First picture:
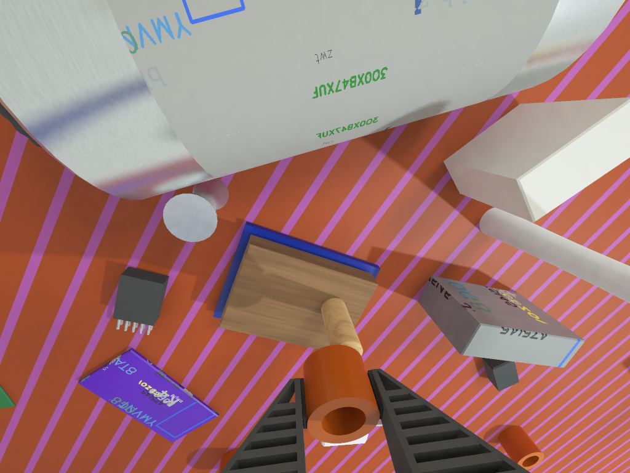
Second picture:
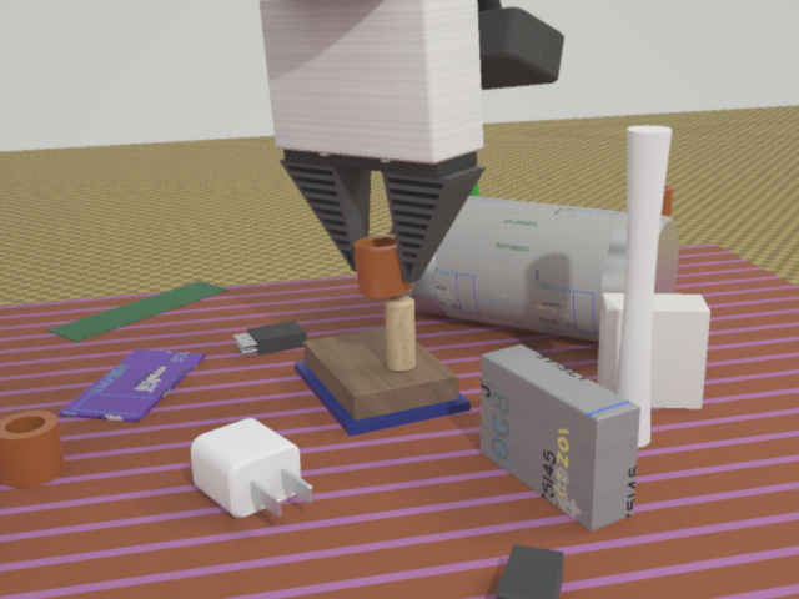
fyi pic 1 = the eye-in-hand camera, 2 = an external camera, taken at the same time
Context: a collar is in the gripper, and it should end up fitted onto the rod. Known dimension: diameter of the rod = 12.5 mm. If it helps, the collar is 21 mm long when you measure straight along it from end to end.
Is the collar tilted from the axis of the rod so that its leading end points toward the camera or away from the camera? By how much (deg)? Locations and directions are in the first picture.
Toward, 1 deg

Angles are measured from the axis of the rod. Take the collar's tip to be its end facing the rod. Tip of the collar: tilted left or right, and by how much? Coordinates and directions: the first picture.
Right by 3°
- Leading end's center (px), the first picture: (333, 366)
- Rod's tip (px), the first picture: (349, 356)
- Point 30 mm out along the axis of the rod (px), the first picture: (374, 434)
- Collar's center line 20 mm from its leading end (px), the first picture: (343, 419)
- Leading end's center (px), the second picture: (385, 288)
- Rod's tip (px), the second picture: (399, 298)
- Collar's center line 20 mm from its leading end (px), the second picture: (382, 243)
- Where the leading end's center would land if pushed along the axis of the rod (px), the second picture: (386, 295)
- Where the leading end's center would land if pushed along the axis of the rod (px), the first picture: (331, 360)

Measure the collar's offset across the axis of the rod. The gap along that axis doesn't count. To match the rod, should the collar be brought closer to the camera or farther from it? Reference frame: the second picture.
Closer
